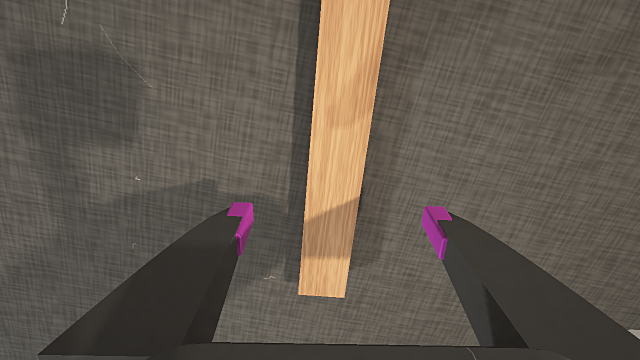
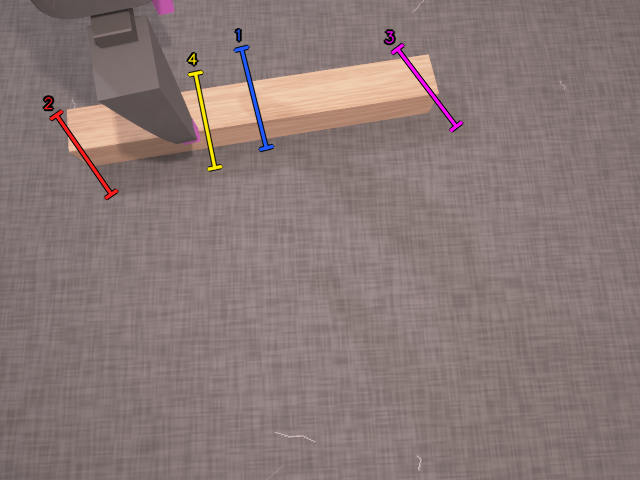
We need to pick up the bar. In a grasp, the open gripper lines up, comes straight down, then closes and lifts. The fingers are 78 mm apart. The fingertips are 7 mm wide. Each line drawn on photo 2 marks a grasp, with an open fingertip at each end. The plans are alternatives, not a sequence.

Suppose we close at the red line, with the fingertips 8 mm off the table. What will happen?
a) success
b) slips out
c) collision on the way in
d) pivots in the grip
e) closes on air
b

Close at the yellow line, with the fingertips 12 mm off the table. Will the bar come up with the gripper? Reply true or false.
true
